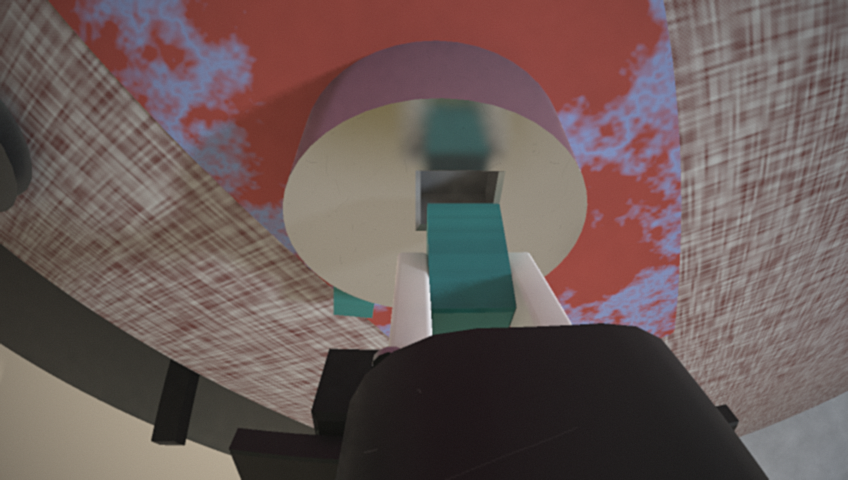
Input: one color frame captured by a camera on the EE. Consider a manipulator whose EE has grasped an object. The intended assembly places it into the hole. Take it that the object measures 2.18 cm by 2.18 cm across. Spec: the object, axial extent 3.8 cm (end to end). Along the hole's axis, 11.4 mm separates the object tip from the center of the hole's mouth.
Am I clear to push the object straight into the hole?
Yes. It's lined up and straight, so slide it straight in.
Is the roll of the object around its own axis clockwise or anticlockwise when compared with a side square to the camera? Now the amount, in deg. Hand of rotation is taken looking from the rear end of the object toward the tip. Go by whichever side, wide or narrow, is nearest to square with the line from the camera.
Clockwise, 8 degrees
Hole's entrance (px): (457, 202)
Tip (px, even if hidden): (460, 225)
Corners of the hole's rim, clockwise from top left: (420, 174), (499, 175), (490, 227), (420, 227)
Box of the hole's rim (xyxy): [420, 174, 499, 227]
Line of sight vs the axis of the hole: 45 degrees
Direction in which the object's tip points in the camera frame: [-0.01, -0.76, 0.65]
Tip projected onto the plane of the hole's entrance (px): (458, 200)
